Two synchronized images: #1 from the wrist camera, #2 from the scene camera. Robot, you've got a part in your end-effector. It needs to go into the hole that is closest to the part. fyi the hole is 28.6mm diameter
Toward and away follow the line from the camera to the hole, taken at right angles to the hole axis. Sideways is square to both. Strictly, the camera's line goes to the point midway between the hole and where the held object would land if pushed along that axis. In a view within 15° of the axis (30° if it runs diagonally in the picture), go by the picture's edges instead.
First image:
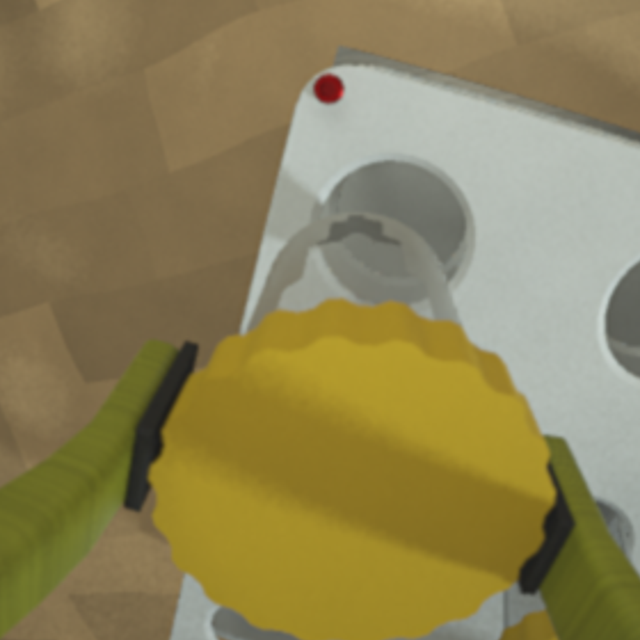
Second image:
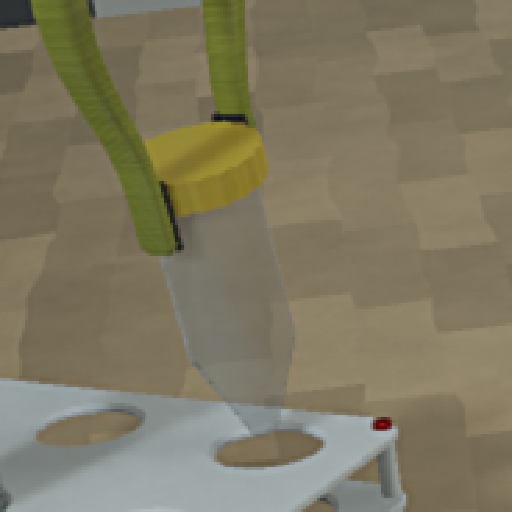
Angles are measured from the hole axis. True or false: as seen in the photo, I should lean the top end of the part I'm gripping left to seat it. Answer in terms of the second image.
False
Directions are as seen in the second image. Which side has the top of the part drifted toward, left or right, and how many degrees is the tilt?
Left, 5°
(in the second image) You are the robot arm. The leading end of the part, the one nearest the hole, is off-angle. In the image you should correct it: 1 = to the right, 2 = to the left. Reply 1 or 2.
2
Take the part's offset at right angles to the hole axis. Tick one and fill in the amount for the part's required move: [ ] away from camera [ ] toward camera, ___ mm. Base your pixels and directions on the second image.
Toward camera, 6.6 mm
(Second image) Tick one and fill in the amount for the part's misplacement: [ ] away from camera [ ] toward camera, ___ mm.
Away from camera, 6.6 mm
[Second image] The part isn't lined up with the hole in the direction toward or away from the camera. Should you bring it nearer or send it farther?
Nearer
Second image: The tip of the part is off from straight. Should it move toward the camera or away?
toward
